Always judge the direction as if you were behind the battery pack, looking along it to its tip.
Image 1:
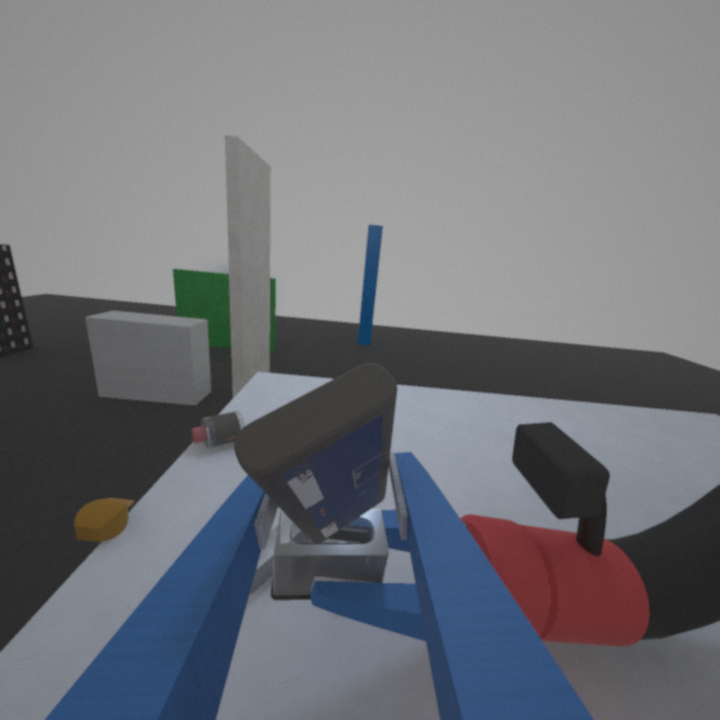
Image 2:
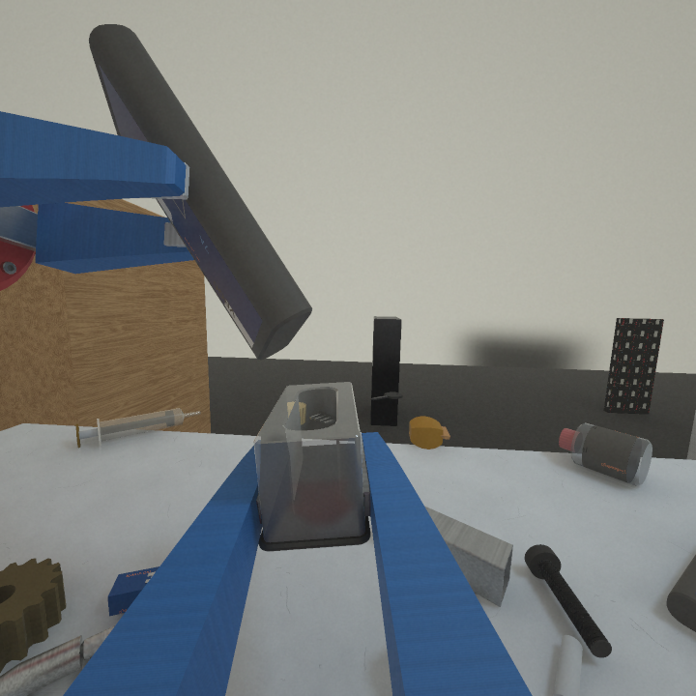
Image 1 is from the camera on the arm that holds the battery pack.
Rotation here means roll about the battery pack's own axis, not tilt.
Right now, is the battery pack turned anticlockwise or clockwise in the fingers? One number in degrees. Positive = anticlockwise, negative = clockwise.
29
